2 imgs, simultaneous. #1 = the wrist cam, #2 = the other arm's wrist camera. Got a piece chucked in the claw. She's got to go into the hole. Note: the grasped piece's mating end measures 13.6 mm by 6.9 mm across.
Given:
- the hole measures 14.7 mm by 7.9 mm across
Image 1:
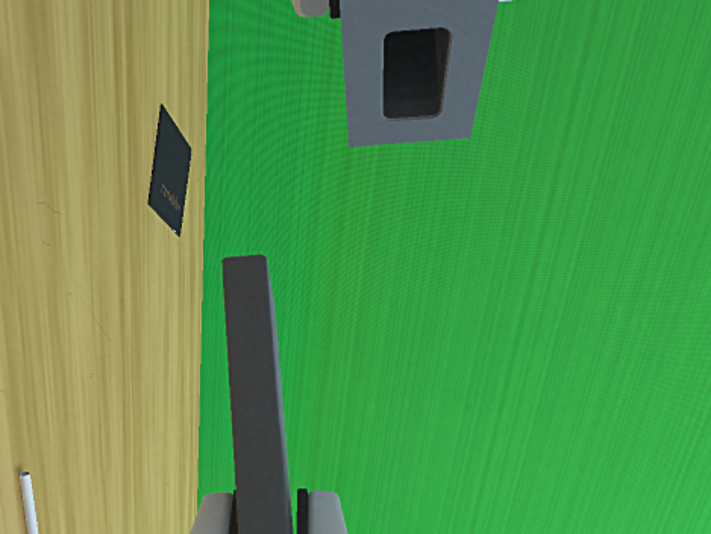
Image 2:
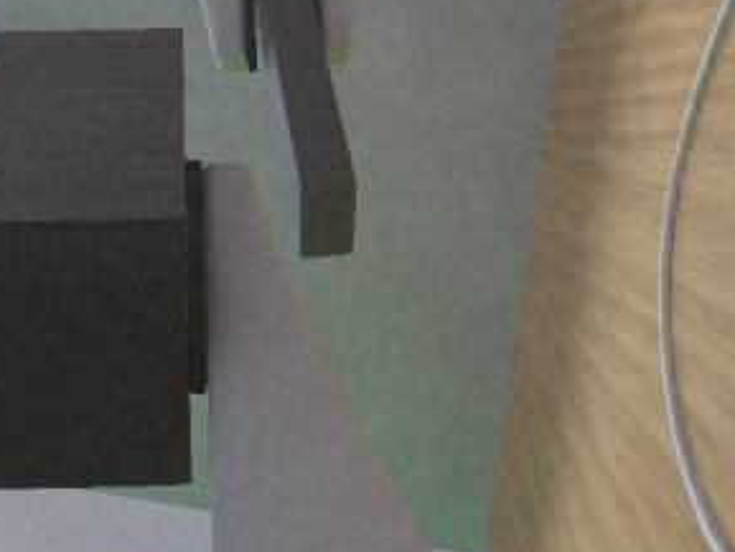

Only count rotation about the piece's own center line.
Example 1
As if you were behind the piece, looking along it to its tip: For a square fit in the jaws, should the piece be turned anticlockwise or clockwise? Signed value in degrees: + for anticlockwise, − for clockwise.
-1
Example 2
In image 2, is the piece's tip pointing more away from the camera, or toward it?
Toward
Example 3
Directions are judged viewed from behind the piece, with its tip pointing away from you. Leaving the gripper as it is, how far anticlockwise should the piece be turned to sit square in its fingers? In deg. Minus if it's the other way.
-1
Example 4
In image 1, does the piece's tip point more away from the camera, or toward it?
Away
